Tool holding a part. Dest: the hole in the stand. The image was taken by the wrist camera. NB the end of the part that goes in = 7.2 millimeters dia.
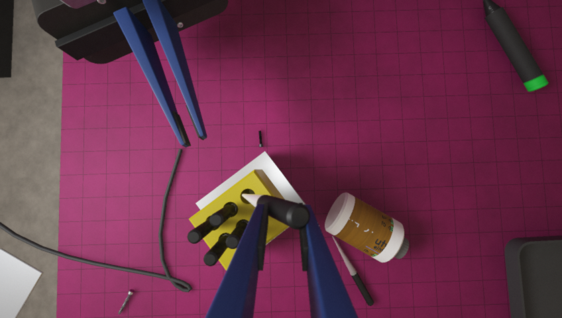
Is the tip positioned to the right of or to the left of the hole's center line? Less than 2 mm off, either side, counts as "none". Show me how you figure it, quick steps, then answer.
Tip at [243, 195], hole at [247, 196]
Gap along the axis ≈ 22.5 mm
Pushed straight in, it lands at [248, 191]
Its miss has a component of 0.8 px right
Scale that way ≈ 1.51 px/mm
Offset = 0.8 / 1.51 = 0.5 mm
Final answer: none

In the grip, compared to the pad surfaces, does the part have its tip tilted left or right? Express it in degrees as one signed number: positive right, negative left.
-20

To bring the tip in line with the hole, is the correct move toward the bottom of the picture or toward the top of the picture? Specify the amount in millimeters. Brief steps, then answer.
Tip at [243, 195], hole at [247, 196]
Gap along the axis ≈ 22.5 mm
Pushed straight in, it lands at [248, 191]
Its miss has a component of 4.5 px toward the top of the picture
Scale that way ≈ 1.52 px/mm
Offset = 4.5 / 1.52 = 3.0 mm
Final answer: Down, 3.0 mm

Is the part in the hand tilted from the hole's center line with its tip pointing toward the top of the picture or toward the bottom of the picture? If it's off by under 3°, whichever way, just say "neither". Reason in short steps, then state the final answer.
Tip at [243, 195]
50 mm back along its center line: [268, 204]
If it were straight, that would be at [222, 207]
The difference has a component of 1.7 px toward the top of the picture
At about 2.61 px/mm, that's 1.7 / 2.61 = 0.7 mm
Its tail end leans asin(0.7 / 50) = 1° that way, so its tip points toward the bottom of the picture
Final answer: neither

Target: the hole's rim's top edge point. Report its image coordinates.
[247, 188]

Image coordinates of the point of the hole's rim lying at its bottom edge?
[247, 204]

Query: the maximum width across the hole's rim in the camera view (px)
15 px

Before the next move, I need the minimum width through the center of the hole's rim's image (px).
15 px

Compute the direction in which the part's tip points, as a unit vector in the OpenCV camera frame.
[-0.35, 0.07, 0.93]
